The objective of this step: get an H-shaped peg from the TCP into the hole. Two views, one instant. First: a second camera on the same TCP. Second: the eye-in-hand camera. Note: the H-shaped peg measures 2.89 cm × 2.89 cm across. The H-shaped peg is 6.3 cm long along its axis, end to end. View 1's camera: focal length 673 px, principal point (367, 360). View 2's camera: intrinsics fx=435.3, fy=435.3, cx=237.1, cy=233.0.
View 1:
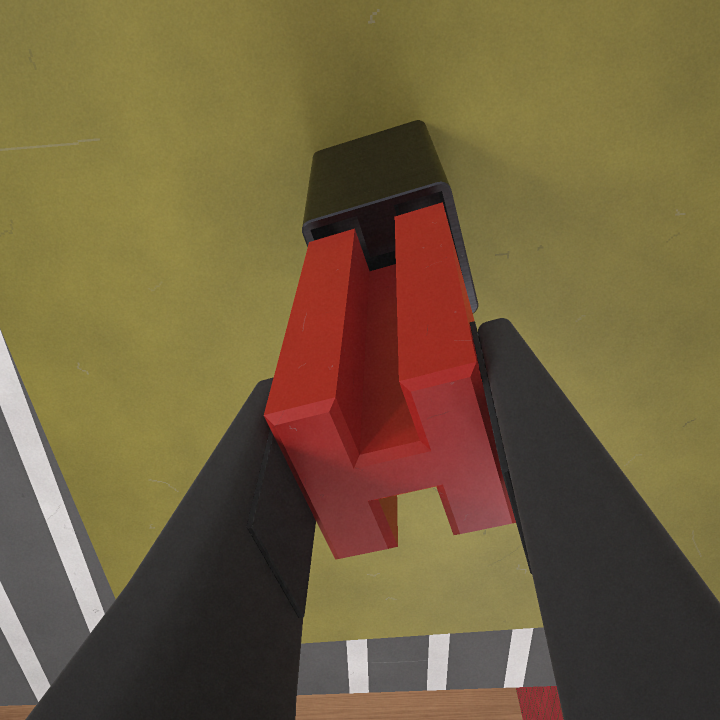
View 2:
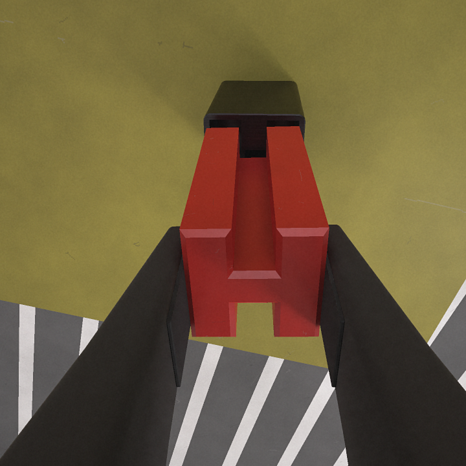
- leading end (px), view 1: (394, 281)
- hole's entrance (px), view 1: (393, 270)
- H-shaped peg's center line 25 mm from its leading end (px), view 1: (395, 338)
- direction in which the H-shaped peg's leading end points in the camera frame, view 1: [0.03, -0.53, 0.85]
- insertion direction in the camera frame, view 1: [-0.02, -0.54, 0.84]
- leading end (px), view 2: (253, 168)
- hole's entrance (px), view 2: (253, 162)
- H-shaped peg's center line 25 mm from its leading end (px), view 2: (253, 204)
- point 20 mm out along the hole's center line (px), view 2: (251, 186)
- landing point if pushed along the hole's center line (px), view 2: (253, 162)
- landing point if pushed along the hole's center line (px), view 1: (393, 270)

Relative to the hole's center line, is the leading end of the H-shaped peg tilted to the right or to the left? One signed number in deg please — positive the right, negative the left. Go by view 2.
-3

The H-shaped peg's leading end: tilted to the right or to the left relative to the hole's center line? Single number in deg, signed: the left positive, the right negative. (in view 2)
3

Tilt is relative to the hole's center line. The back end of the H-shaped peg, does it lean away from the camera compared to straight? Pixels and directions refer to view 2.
Yes
